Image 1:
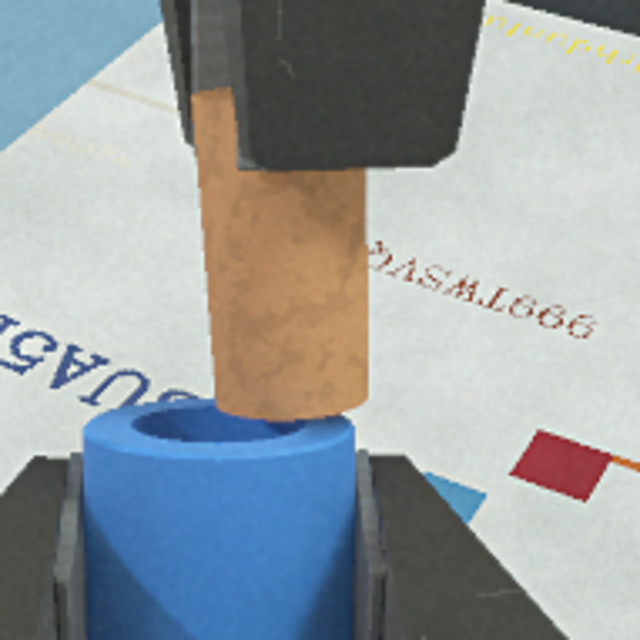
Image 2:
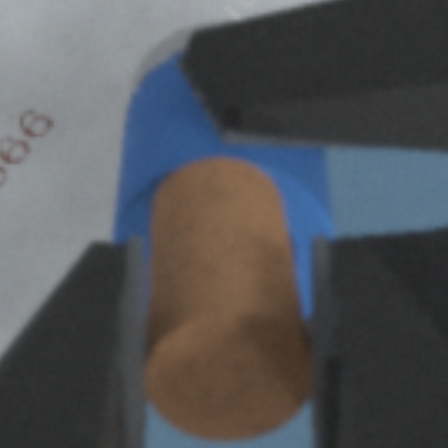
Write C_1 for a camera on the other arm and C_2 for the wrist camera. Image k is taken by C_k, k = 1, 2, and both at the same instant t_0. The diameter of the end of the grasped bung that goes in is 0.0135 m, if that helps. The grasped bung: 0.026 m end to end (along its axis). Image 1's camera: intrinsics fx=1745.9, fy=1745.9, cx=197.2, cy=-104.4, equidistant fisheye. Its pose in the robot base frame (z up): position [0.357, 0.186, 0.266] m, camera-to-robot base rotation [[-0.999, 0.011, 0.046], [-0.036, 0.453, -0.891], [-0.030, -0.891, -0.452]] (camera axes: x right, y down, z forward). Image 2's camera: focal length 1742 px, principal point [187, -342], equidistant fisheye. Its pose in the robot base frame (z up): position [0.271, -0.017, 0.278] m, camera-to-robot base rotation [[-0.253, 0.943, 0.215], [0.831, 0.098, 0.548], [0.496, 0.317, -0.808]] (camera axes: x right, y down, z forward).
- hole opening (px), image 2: [223, 258]
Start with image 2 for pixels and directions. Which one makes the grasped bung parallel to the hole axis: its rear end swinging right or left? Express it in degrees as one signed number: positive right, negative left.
-2
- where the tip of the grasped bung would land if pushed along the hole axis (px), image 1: [292, 417]
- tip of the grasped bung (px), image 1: [292, 399]
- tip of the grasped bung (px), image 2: [217, 212]
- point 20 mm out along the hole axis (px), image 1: [217, 183]
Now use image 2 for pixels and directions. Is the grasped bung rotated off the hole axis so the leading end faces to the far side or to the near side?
near side
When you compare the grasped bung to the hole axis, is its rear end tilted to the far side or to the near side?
far side
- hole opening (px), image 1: [218, 423]
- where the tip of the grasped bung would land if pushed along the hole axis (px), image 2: [217, 204]
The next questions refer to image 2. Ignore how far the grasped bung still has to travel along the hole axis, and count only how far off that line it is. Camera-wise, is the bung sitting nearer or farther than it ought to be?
nearer
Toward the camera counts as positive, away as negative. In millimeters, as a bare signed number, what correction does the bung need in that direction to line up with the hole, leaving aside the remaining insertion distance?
-6.4
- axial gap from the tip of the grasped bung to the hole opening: 1.5 mm
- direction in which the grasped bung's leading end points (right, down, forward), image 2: [-0.03, -0.27, 0.96]
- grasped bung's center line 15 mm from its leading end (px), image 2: [224, 303]
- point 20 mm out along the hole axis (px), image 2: [223, 376]
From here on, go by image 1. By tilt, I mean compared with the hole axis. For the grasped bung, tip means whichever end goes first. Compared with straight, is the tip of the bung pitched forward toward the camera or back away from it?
The tip is pitched back away from the camera.
